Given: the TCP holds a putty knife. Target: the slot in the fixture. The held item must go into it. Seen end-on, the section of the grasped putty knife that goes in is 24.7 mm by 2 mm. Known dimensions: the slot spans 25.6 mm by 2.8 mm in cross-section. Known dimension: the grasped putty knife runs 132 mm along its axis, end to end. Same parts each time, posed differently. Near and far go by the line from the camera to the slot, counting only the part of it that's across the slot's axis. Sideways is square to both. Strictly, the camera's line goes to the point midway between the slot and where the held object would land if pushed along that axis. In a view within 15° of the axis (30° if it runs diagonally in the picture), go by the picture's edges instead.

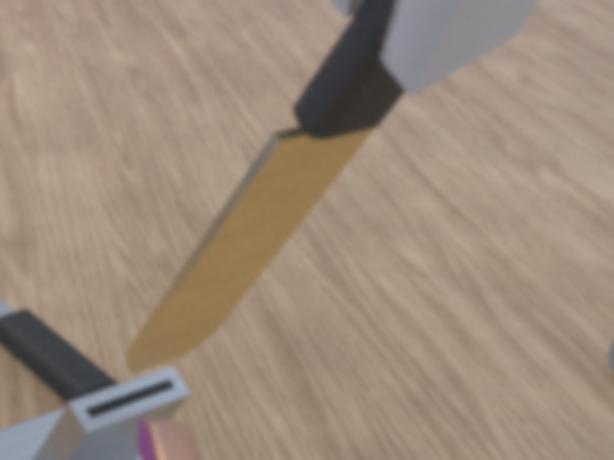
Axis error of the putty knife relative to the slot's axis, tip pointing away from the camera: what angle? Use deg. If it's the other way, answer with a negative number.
0
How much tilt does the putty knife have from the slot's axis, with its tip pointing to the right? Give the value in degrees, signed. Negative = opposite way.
0

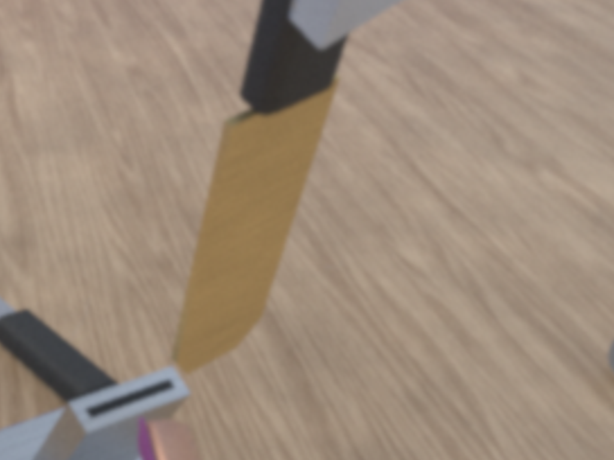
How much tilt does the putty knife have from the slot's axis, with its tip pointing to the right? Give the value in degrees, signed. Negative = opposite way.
15

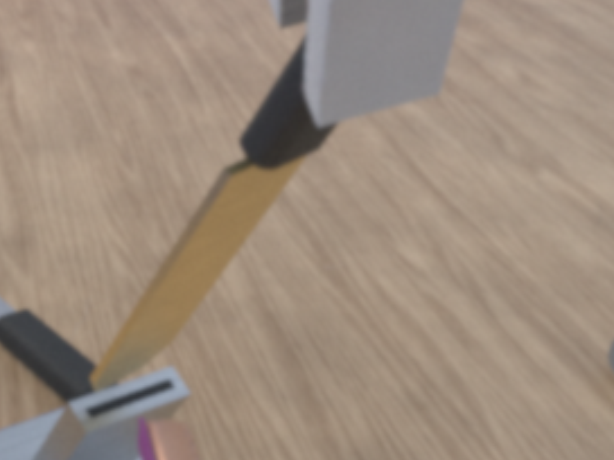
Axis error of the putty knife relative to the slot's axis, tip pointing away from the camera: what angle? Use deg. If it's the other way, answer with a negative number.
0
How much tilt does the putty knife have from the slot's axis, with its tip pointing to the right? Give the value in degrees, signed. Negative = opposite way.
0

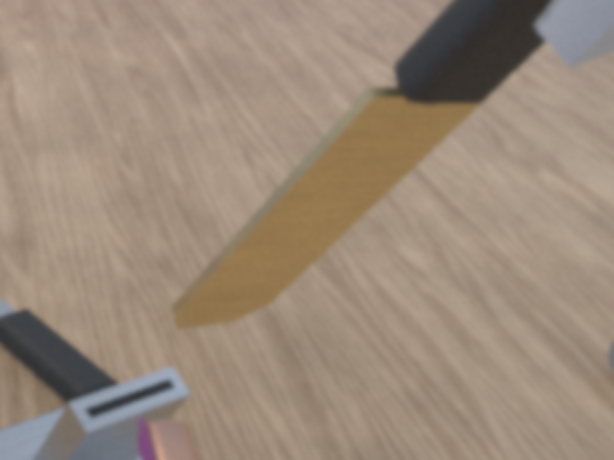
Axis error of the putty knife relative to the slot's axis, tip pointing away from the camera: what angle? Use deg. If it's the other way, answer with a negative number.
3
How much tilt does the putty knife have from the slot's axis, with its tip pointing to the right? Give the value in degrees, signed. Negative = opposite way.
-5

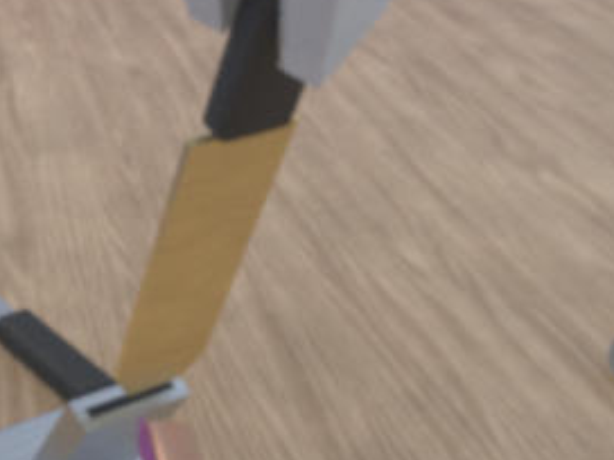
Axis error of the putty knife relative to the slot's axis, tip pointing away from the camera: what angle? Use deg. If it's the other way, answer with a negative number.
-1
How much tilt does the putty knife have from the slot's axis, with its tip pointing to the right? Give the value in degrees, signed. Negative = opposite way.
12

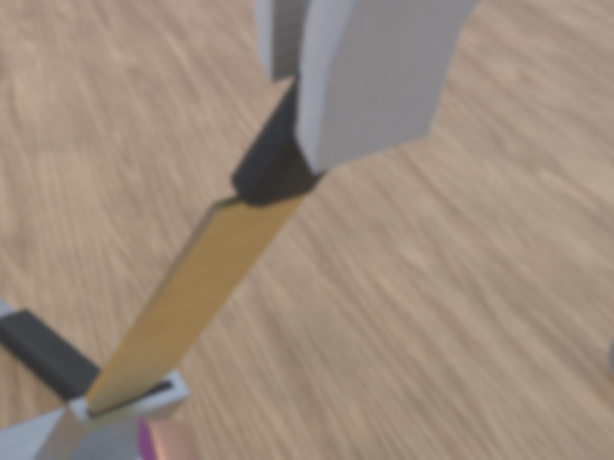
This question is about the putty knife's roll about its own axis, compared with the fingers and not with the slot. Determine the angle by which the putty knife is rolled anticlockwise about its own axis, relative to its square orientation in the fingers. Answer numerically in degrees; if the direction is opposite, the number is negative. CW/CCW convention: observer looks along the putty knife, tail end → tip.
17
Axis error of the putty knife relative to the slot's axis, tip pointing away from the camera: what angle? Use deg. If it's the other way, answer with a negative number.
0
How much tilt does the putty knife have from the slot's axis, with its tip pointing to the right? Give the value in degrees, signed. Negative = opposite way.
0

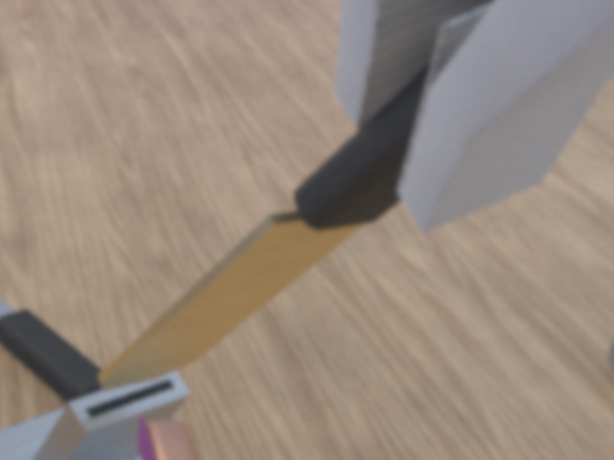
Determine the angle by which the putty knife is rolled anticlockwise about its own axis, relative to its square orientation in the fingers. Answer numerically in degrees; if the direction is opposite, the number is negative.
3
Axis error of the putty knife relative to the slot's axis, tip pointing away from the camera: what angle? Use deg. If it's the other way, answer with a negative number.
4
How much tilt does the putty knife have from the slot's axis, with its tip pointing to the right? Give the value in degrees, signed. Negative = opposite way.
-8
